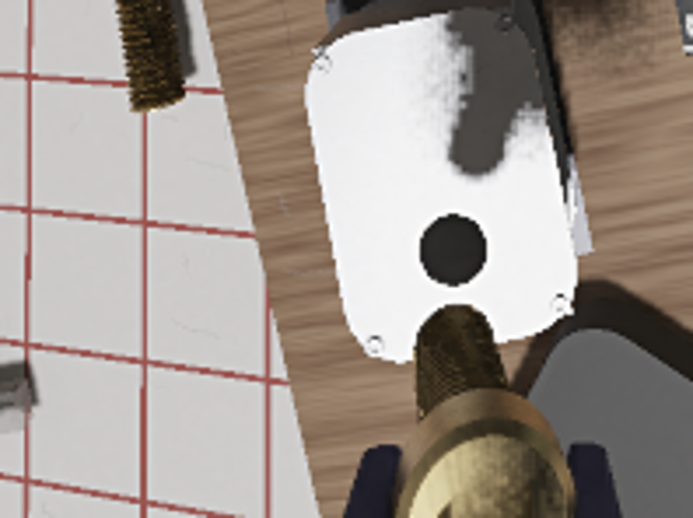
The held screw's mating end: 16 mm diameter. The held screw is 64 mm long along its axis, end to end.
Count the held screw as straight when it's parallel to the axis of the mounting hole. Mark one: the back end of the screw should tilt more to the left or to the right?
left
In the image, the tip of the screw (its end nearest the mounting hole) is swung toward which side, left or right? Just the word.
left
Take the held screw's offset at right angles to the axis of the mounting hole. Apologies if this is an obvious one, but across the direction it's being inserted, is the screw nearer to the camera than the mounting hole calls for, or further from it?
nearer
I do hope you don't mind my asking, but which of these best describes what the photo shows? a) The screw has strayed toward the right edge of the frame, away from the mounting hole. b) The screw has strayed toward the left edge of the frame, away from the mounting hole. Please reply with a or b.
a
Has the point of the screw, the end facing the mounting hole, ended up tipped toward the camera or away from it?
Away from it
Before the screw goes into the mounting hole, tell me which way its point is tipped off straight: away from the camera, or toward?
Away
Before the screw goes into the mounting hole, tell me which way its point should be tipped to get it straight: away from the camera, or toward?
Toward
